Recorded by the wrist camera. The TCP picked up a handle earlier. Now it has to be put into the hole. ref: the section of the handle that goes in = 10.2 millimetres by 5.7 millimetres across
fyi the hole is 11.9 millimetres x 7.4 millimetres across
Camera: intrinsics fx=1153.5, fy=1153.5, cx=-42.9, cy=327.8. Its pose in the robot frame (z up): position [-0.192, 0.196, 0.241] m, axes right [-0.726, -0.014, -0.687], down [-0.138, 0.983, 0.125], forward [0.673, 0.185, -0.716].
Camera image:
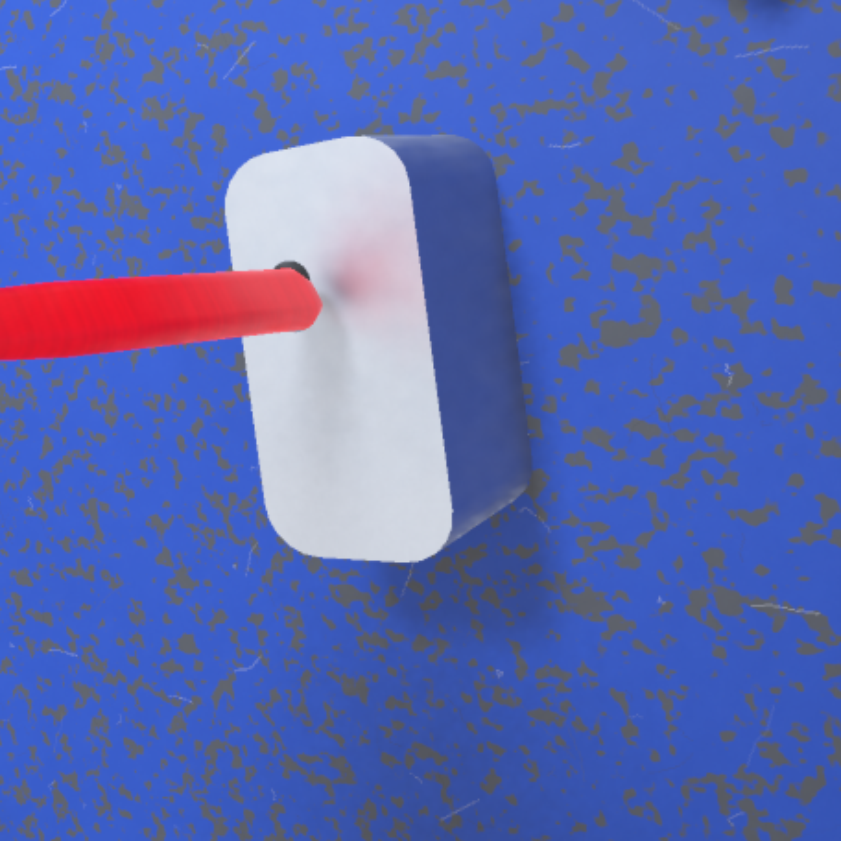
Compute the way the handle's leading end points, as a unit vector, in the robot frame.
[-0.11, 0.04, -0.99]
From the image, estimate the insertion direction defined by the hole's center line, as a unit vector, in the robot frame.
[0.00, 0.00, -1.00]
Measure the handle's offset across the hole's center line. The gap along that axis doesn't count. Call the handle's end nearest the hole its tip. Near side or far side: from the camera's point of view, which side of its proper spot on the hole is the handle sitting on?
Near side
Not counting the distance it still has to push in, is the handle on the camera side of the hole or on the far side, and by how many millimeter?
On the camera side, 5.4 mm.
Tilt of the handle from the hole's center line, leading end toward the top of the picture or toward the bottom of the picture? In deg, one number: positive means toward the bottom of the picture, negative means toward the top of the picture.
+4.4
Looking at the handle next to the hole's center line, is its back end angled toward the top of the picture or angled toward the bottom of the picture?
Up
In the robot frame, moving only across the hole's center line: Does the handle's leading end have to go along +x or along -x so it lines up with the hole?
+x
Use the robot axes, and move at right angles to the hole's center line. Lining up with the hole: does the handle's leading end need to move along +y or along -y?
+y
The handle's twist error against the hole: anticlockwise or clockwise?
The twist error is anticlockwise.
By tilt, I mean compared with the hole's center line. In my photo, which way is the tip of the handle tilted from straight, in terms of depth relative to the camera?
Toward the camera
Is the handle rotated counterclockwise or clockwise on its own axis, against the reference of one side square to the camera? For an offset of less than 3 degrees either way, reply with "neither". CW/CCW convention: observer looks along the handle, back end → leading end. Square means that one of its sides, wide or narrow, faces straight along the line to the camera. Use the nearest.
Counterclockwise
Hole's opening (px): [291, 296]
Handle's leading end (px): [309, 297]
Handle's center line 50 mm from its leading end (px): [91, 316]
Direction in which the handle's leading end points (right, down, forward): [0.76, -0.07, 0.64]
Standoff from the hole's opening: 4.7 mm
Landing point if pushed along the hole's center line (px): [322, 294]
